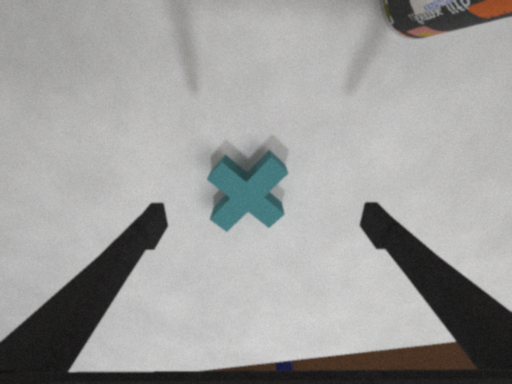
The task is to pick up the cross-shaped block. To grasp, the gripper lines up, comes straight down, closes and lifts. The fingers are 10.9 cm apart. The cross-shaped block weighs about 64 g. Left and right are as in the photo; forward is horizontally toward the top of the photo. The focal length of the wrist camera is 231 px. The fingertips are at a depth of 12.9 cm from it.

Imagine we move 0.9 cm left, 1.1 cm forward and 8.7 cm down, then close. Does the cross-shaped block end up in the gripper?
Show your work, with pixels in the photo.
Open fingertips: (188, 151) and (312, 151)
Their height above the table: 1.4 cm
Way in: clear.
The fingers overlap it by 1.0 cm from their tips.
They only catch its edge, so the first finger pushes it aside.
Answer: No

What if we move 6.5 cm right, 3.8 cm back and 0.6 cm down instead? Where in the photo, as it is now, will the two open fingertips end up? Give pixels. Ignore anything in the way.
(278, 260) and (444, 259)

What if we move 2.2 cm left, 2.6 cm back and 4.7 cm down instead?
(164, 211) and (302, 210)
